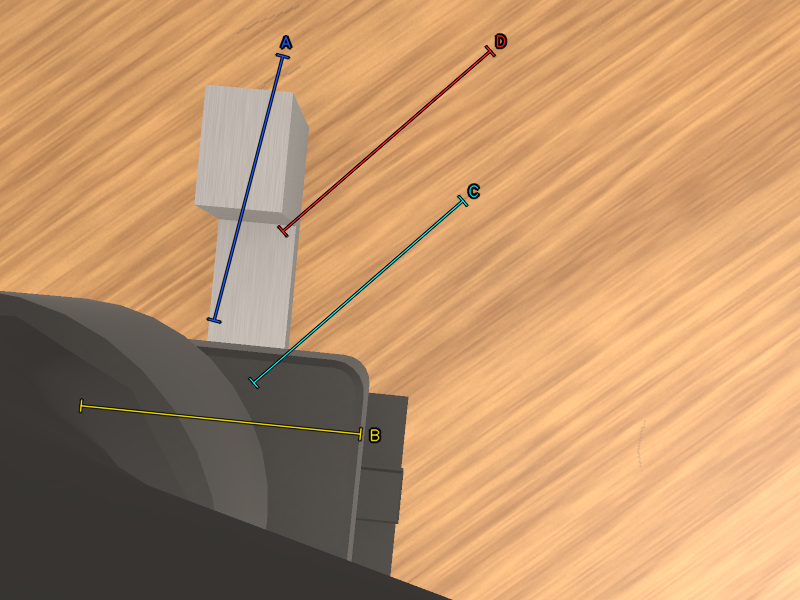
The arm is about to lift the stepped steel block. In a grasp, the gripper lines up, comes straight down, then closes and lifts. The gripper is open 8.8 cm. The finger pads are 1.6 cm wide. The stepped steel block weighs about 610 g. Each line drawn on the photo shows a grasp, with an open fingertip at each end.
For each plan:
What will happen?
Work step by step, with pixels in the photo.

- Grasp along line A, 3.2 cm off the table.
Open fingertips: (214, 320) and (282, 56)
Way in: clear.
The fingers overlap it by 3.0 cm from their tips.
Width at the pads: 3.8 cm
Once gripped, the pads press on it about 5° from head-on.
Weight: about 610 g
Center of mass: (255, 199), 1.1 cm horizontally from the middle of where it's gripped
The pads can hold that.
Answer: It's held firmly, and lifts cleanly.
